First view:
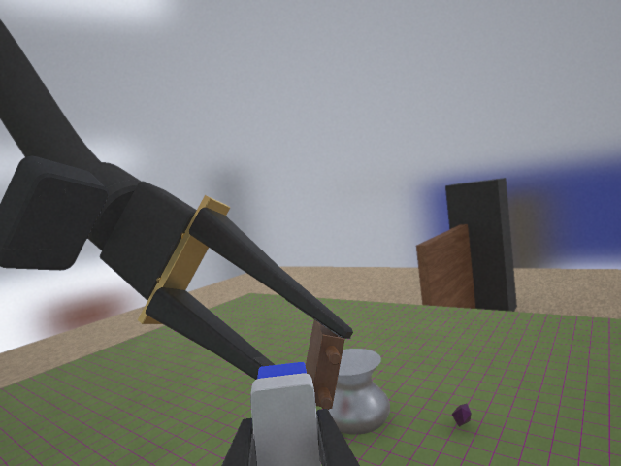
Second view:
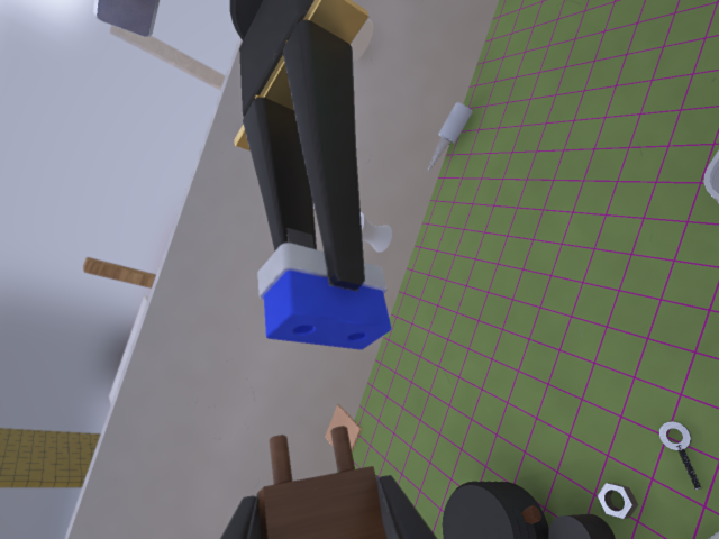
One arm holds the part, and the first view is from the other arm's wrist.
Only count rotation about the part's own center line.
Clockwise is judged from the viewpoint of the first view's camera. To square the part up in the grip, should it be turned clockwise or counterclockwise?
Clockwise

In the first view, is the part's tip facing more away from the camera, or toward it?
Toward

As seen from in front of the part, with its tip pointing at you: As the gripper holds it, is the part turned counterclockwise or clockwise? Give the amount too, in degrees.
Counterclockwise, 17°
